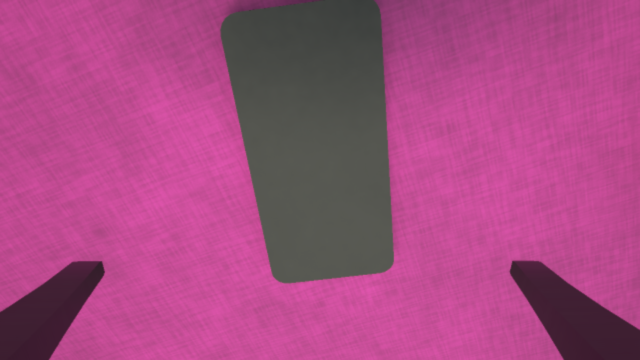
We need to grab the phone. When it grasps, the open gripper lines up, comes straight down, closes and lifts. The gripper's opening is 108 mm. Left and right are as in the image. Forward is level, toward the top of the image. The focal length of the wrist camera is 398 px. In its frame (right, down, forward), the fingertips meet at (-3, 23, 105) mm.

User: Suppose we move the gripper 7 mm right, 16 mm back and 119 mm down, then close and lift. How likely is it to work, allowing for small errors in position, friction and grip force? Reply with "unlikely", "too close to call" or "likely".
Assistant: likely

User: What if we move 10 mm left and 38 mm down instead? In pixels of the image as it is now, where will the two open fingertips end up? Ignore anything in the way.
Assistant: (126, 199) and (433, 200)

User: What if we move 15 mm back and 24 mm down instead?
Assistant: (148, 258) and (469, 258)

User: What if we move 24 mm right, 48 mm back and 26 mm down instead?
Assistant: (231, 327) and (518, 326)

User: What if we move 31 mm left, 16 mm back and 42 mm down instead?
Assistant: (83, 233) and (372, 234)
